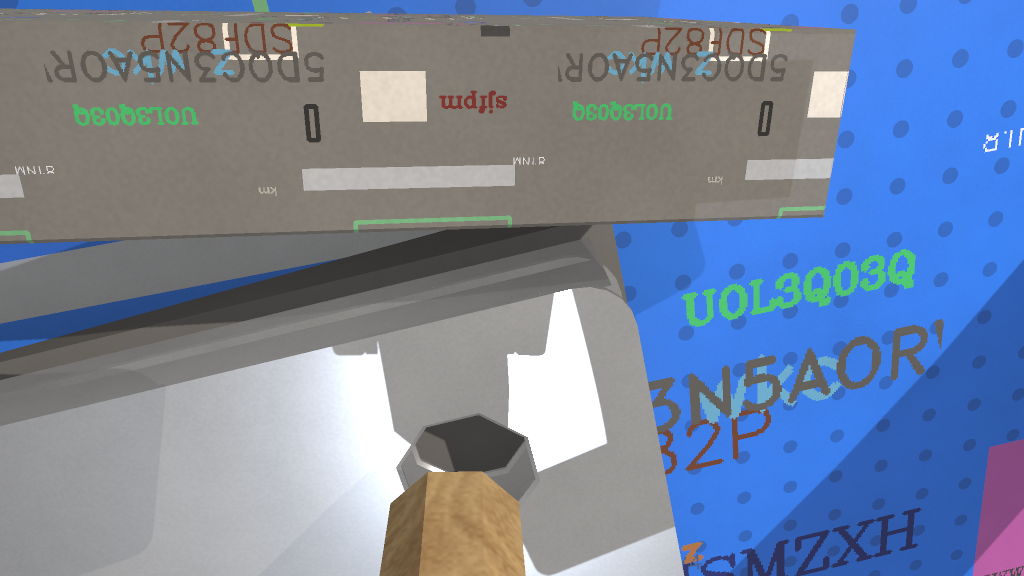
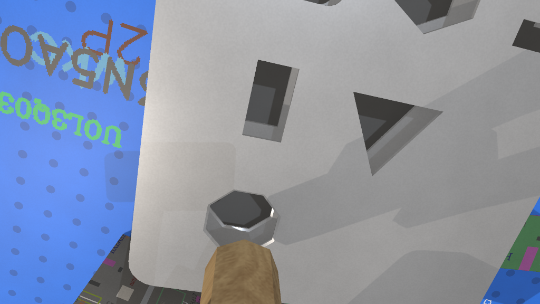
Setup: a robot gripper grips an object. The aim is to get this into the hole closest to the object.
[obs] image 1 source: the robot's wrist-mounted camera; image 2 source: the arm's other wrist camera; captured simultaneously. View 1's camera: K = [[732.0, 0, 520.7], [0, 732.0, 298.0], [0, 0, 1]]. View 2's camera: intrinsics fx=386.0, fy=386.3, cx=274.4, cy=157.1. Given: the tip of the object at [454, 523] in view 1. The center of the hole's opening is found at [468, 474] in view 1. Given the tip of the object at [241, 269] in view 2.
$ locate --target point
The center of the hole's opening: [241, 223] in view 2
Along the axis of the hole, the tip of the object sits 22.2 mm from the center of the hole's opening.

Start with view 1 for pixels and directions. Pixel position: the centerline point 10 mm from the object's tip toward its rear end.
[453, 560]

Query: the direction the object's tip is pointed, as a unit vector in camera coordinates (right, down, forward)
[-0.06, -0.40, 0.92]

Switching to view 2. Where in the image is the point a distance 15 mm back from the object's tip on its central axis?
[241, 298]

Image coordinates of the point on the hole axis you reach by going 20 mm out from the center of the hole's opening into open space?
[241, 253]

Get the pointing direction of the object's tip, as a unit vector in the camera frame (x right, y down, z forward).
[-0.06, -0.40, 0.92]

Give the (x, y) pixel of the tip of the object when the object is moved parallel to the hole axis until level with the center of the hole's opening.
[242, 234]

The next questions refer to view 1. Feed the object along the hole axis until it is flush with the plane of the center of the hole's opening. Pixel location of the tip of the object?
[456, 457]

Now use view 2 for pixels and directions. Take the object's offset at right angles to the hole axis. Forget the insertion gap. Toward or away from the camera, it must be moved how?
Toward the camera

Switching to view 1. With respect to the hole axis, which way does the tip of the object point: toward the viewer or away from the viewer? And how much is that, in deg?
0°
